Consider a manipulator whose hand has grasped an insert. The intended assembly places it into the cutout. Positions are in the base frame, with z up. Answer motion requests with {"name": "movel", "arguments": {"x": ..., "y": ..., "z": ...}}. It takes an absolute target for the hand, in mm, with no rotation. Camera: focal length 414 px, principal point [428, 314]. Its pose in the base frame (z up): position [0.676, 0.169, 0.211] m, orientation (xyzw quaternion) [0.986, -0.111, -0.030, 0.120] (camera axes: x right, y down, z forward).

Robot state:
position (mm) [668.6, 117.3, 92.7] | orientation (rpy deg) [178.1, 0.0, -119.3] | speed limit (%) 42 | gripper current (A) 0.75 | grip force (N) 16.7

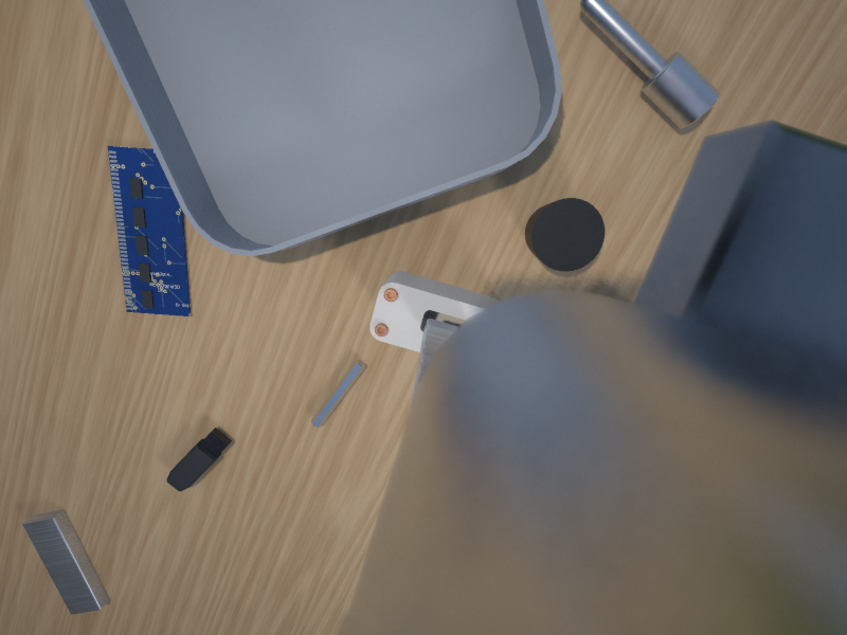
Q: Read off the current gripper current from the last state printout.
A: 0.75 A

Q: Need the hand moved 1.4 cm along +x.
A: {"name": "movel", "arguments": {"x": 682.6, "y": 117.3, "z": 92.7}}
